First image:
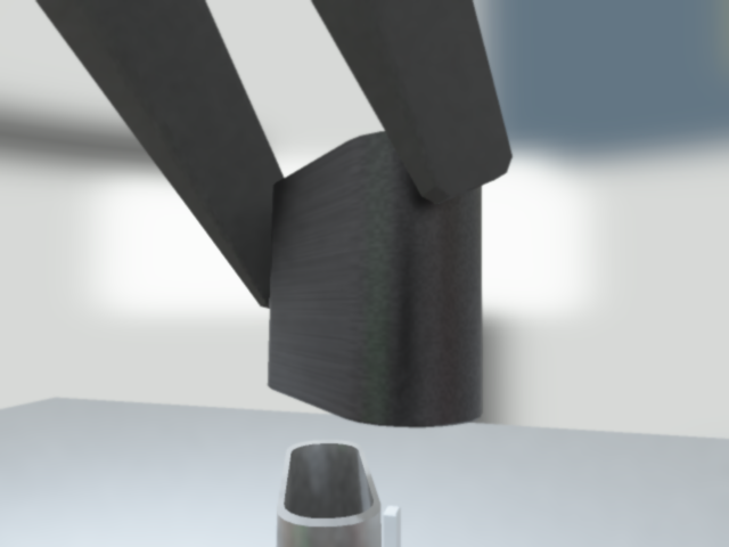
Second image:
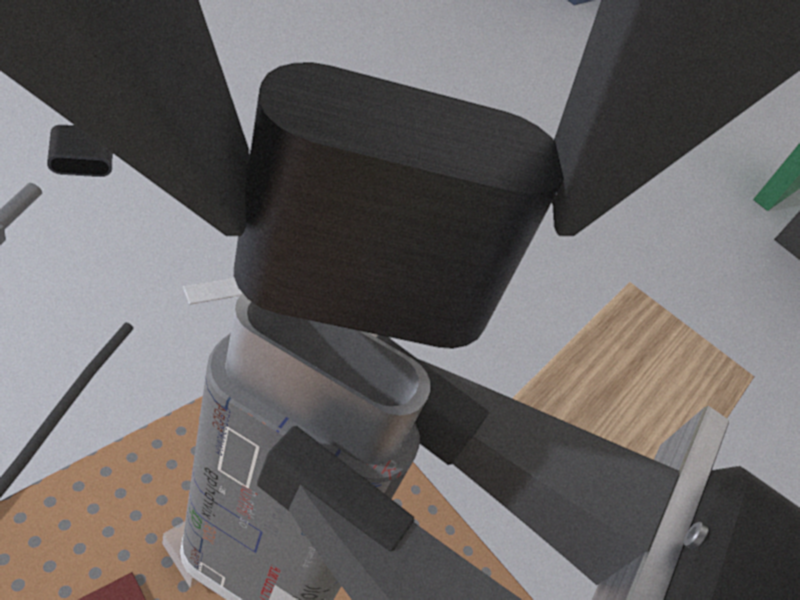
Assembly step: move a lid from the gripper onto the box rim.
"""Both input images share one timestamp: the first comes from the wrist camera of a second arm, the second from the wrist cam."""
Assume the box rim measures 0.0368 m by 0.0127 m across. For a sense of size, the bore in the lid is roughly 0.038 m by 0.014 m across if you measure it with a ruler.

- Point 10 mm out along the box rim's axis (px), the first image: (326, 403)
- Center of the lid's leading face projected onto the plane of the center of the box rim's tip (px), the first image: (360, 473)

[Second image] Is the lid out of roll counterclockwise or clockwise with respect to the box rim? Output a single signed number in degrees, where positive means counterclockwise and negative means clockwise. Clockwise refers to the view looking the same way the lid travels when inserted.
23

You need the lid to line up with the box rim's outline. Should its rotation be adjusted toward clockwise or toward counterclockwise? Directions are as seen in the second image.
It should be adjusted toward clockwise.

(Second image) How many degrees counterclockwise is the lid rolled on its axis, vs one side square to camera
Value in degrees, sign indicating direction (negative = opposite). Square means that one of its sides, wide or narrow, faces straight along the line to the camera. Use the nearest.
8

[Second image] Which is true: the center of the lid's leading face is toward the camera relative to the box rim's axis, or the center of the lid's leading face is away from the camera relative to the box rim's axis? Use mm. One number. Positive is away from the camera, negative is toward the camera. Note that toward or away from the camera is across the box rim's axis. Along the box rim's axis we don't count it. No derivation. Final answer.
4.5

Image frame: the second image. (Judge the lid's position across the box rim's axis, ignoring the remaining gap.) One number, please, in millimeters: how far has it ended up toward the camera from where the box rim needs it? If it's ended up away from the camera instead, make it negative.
-4.5 mm

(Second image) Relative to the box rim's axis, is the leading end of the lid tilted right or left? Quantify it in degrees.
Right, 1°
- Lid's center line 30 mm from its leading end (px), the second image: (411, 144)
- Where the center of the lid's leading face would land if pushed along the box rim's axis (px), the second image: (349, 329)
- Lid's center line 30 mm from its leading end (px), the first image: (363, 194)

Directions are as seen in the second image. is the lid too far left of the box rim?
no

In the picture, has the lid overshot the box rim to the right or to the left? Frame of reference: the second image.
It has overshot to the right.
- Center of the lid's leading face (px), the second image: (363, 290)
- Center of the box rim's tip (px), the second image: (332, 345)

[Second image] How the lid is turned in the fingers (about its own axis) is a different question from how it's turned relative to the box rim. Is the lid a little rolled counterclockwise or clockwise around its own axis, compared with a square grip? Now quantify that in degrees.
Clockwise, 3°
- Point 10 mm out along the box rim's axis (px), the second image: (345, 308)
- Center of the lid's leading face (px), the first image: (360, 398)
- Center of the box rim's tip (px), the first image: (326, 473)

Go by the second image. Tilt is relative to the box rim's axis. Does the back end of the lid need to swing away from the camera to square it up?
No

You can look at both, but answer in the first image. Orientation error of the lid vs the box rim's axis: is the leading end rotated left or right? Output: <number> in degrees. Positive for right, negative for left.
-1

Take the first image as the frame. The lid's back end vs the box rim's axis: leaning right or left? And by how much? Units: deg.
Right, 1°
